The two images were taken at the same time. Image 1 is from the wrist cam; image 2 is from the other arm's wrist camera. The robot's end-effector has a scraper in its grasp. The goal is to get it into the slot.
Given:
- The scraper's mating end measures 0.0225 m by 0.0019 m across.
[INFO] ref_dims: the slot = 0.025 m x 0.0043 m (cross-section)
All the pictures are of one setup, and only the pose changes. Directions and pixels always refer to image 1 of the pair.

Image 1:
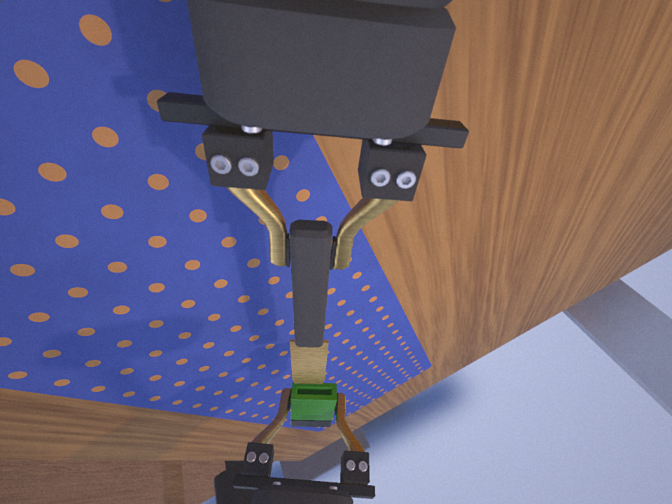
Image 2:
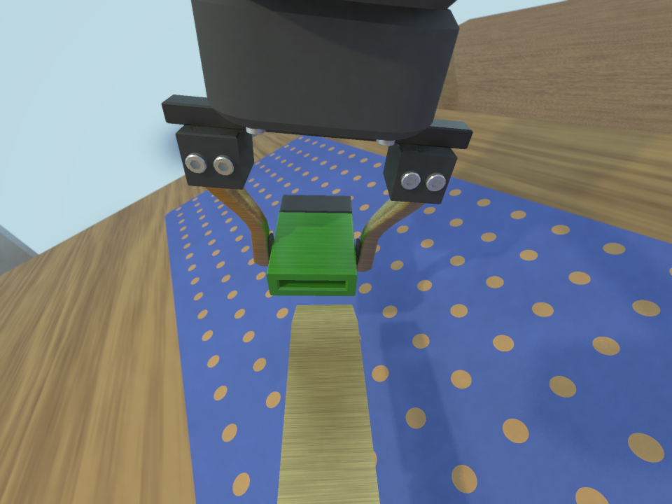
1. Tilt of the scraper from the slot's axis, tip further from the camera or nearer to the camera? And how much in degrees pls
4 degrees further
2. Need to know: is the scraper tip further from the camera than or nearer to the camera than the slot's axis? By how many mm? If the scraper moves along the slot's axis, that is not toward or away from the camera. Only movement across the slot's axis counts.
2 mm further
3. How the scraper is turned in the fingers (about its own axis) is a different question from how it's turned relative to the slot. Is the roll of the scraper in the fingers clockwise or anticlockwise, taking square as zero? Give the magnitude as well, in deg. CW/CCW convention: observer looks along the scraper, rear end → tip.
0 degrees
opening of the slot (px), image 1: [314, 390]

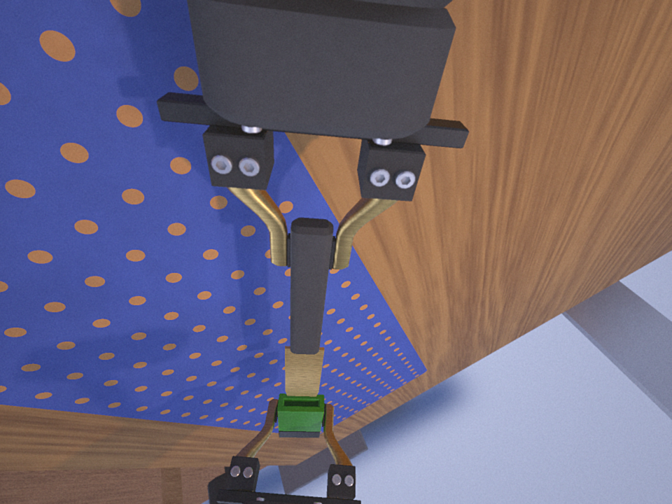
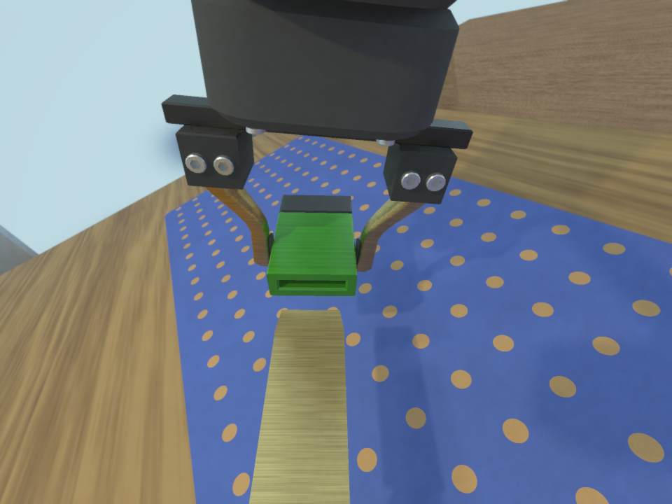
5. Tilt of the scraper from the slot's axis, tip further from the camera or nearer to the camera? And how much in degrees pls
0 degrees
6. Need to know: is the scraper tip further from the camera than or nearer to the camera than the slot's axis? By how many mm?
0 mm
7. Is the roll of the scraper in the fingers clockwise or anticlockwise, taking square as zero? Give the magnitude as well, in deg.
0 degrees
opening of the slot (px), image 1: [301, 402]
